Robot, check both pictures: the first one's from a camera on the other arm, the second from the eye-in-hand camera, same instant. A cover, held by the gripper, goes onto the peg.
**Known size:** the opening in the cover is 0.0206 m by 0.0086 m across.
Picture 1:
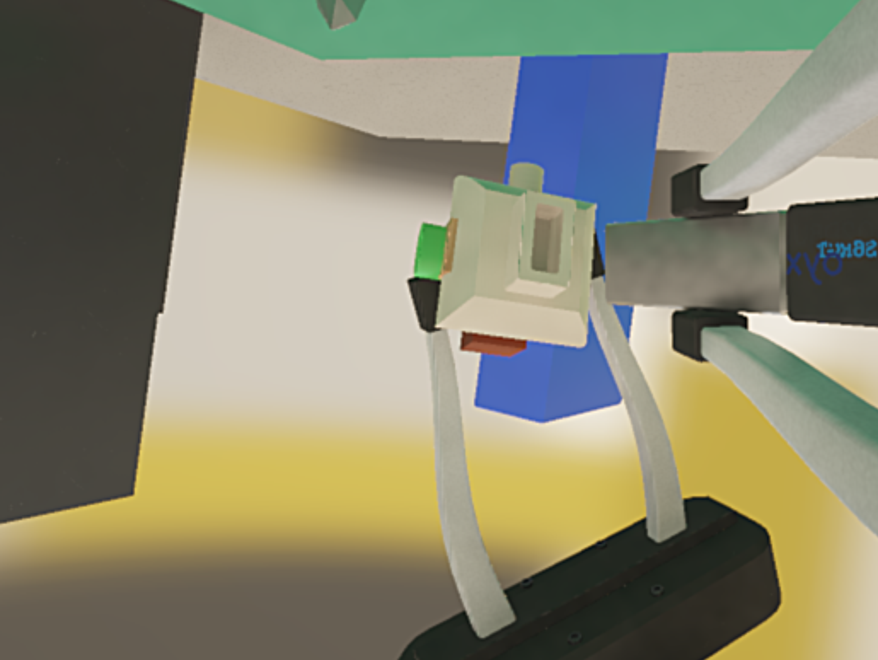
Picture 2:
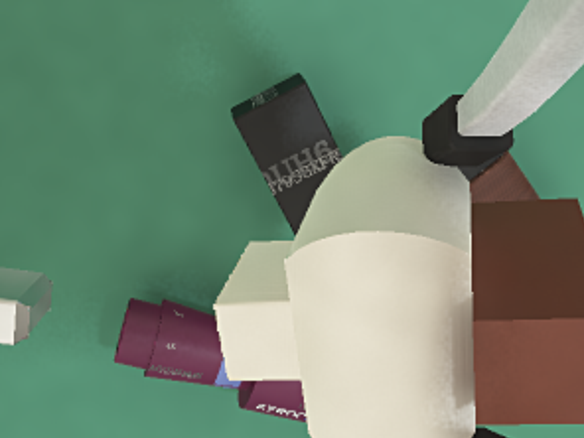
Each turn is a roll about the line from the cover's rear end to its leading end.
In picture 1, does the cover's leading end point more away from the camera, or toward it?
Toward
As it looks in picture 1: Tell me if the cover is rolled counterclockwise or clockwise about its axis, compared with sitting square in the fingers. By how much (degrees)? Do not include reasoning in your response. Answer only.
Clockwise, 27°
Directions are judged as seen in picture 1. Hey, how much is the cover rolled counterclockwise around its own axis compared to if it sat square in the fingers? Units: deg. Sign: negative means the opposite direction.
-27
